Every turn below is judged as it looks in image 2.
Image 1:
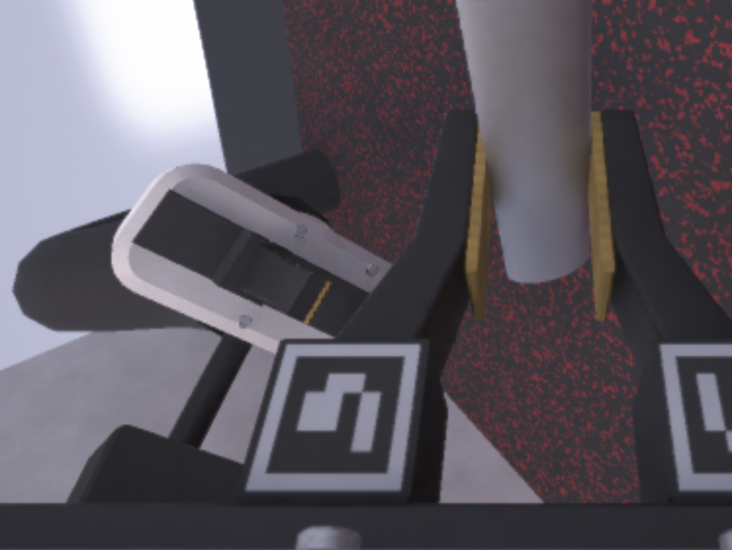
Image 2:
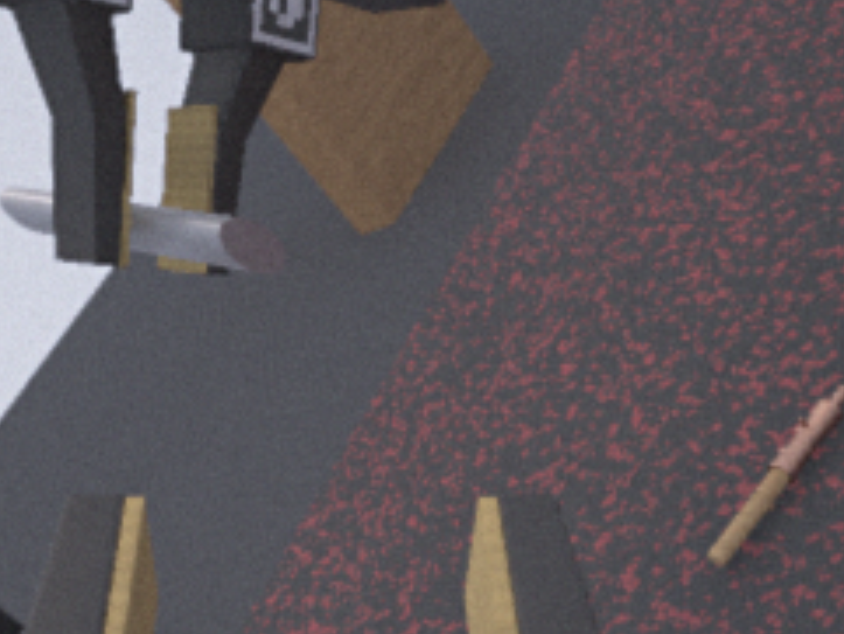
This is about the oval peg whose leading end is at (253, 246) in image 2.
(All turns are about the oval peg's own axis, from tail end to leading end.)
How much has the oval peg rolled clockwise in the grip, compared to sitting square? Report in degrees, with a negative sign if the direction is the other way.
16
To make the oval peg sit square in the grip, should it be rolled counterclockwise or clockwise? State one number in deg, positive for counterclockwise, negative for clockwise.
16
